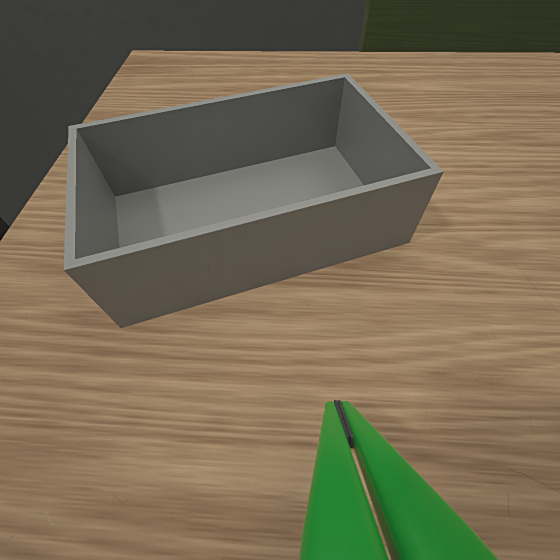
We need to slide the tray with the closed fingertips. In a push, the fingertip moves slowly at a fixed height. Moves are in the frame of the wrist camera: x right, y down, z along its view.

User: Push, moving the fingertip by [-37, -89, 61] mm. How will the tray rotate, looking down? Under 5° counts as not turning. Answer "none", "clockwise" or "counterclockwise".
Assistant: none

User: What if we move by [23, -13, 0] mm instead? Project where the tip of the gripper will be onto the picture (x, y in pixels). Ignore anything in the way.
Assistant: [400, 370]

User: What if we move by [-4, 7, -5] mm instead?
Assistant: [327, 430]
